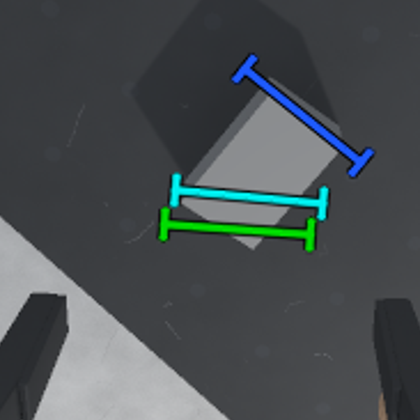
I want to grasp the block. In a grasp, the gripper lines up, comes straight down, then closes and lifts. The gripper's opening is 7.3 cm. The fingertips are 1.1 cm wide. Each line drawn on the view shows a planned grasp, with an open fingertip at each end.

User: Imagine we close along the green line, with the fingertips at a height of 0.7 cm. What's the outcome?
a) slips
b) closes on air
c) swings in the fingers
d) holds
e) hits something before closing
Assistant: a
